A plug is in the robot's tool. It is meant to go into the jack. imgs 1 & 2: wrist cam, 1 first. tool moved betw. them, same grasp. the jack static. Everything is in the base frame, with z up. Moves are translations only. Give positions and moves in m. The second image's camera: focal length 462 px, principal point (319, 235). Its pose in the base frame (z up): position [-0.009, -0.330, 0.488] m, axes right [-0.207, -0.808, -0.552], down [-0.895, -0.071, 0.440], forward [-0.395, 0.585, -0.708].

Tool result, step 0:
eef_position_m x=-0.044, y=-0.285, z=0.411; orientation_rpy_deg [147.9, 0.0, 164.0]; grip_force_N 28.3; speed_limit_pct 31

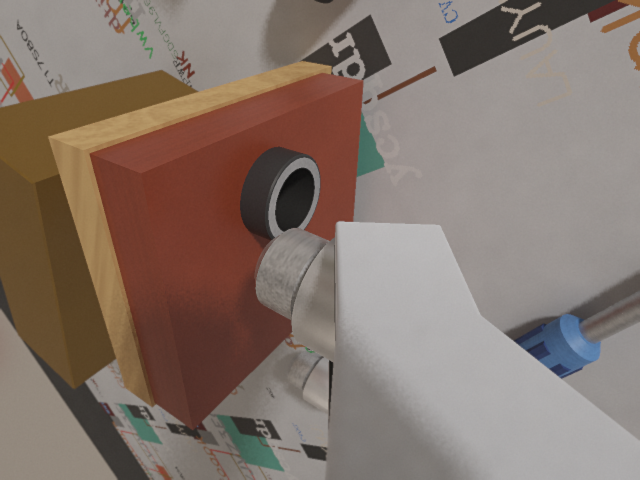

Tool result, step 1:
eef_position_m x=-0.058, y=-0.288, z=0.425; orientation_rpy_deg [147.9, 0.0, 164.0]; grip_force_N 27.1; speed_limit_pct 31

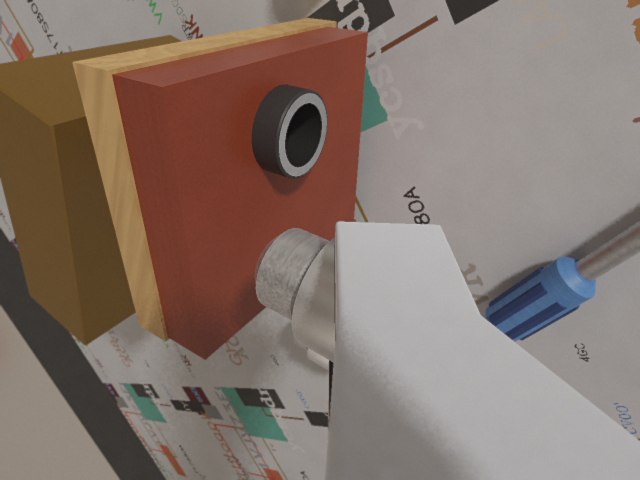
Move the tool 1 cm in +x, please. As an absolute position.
x=-0.048, y=-0.288, z=0.425
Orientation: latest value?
[147.9, 0.0, 164.0]
